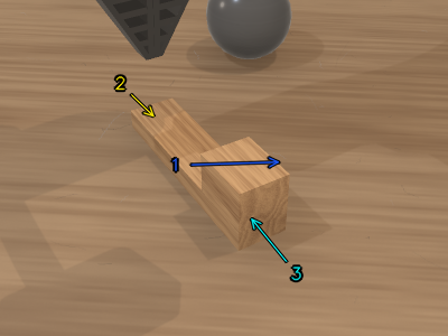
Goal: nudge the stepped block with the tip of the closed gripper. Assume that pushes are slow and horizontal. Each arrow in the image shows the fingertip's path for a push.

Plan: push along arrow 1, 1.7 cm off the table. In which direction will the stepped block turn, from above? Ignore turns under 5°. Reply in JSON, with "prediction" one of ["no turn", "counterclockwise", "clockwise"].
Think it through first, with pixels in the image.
The push goes from (191, 164) to (278, 162).
In the image, it goes mostly right.
The center of mass is at (215, 171). Projected to the push's height, it's at (215, 163).
The push's line passes through the center of mass.
Pushing right, through the center of mass, slides it with almost no turn.
Answer: {"prediction": "no turn"}
